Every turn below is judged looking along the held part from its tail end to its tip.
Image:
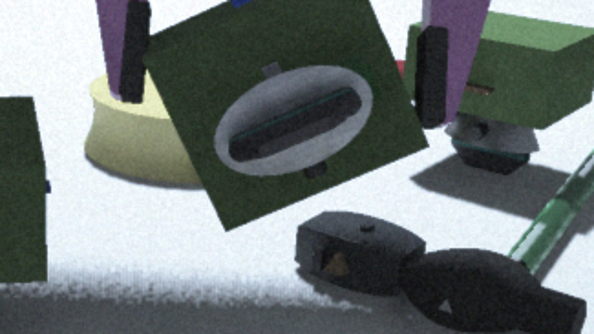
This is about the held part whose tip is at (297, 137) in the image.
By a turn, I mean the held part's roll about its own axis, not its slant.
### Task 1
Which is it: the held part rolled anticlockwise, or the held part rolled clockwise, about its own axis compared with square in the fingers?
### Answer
clockwise
